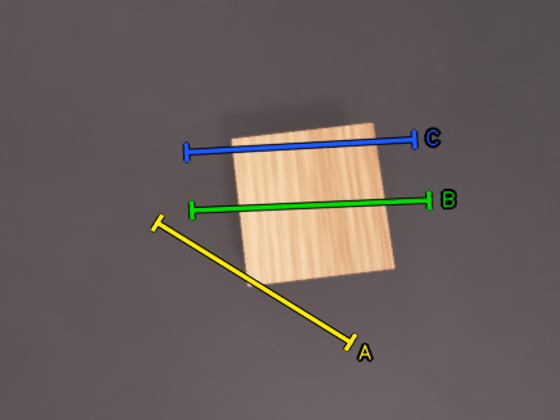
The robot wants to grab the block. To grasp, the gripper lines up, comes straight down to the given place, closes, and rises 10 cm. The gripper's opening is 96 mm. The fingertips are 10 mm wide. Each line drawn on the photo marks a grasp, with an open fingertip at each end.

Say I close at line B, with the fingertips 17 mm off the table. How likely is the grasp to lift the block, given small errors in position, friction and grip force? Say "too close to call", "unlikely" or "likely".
likely
